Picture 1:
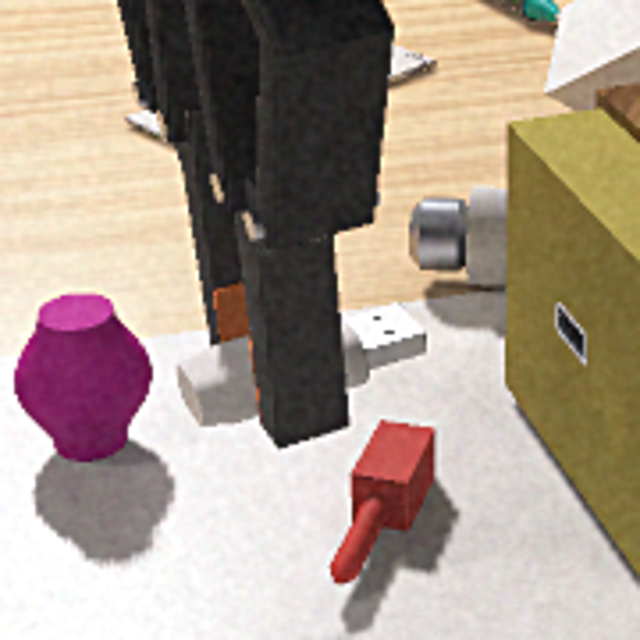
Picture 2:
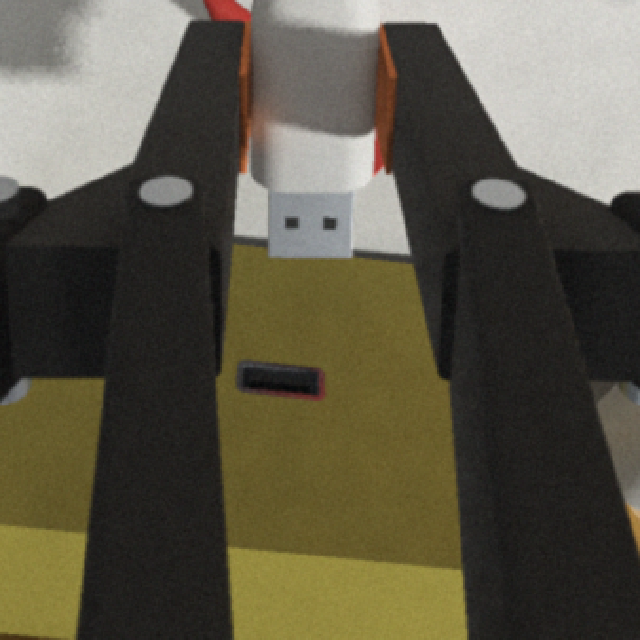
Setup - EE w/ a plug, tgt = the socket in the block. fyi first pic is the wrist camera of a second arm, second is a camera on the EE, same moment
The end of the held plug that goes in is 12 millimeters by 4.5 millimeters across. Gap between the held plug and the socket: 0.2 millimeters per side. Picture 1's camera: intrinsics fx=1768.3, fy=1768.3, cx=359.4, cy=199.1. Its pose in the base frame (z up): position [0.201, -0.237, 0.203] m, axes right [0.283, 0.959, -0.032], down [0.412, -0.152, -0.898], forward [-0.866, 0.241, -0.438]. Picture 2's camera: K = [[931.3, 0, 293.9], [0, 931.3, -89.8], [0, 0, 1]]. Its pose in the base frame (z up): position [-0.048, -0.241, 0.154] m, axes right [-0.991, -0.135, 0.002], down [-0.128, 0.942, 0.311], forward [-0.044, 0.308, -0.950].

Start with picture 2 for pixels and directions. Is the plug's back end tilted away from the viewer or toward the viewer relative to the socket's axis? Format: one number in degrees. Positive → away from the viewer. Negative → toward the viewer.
2
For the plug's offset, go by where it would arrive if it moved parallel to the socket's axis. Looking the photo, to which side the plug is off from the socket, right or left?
Right
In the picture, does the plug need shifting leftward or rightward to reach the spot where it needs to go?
It needs shifting leftward.
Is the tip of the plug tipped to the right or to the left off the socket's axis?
Right
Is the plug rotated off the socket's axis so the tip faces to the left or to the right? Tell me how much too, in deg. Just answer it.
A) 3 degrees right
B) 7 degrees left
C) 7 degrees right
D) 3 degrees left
C
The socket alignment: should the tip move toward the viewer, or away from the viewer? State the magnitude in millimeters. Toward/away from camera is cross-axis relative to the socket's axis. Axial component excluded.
Away, 7.0 mm
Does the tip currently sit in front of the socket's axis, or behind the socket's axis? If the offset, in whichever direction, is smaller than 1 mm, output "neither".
In front
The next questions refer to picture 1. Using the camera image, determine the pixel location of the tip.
(412,327)
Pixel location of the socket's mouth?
(571,332)
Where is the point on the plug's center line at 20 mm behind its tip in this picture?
(310,358)
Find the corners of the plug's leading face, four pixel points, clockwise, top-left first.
(398,302), (426,331), (427,353), (400,323)
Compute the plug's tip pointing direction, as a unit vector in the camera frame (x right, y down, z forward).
[0.92, -0.25, 0.32]
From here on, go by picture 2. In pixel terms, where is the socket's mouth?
(280,380)
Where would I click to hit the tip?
(309,249)
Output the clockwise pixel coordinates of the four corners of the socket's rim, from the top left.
(243,363), (318,372), (319,396), (241,388)
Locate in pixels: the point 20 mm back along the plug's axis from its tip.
(312,122)
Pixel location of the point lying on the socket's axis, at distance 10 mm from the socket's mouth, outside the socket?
(289,330)
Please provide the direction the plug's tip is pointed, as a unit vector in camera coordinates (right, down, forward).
[-0.02, 0.97, 0.26]
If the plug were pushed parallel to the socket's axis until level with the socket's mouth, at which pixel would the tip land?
(281,416)
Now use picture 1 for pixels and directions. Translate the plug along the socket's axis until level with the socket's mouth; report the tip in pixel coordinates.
(572,299)
